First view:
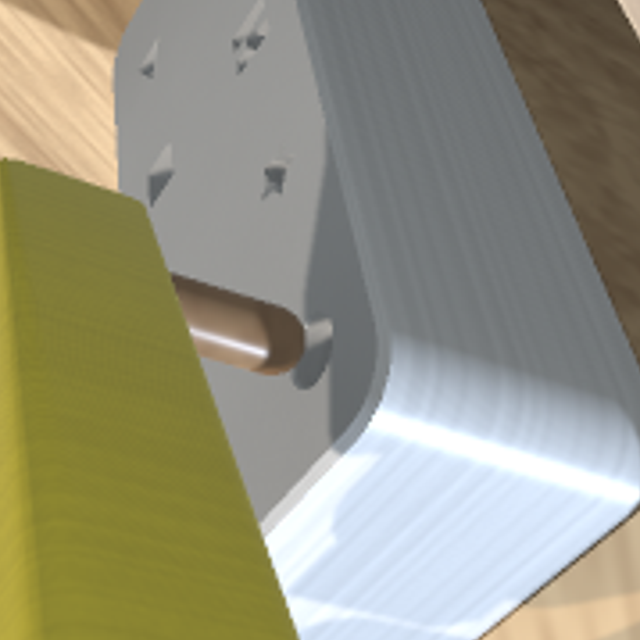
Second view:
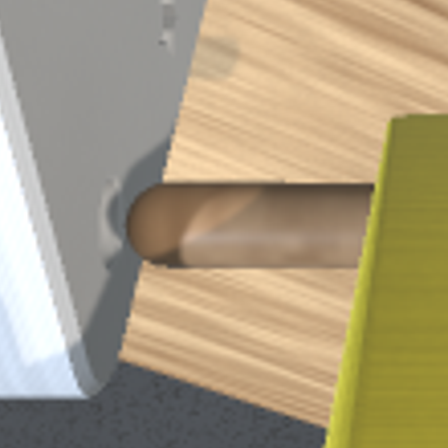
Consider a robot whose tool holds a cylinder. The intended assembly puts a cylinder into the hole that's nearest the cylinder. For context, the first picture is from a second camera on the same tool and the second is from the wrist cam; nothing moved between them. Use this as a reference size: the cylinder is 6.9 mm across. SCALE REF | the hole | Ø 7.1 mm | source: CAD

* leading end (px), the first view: [300, 349]
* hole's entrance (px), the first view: [311, 351]
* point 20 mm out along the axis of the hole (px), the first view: [128, 296]
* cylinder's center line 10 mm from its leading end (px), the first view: [210, 322]
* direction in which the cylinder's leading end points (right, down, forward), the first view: [0.90, 0.30, 0.31]
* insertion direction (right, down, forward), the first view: [0.90, 0.30, 0.31]
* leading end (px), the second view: [127, 224]
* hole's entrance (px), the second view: [112, 223]
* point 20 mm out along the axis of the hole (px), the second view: [365, 225]
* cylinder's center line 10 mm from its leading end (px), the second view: [254, 225]
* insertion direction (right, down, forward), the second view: [-1.00, -0.01, -0.05]
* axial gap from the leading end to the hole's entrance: 1.2 mm
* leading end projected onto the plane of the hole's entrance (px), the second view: [112, 224]
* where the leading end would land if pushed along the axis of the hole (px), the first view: [311, 352]
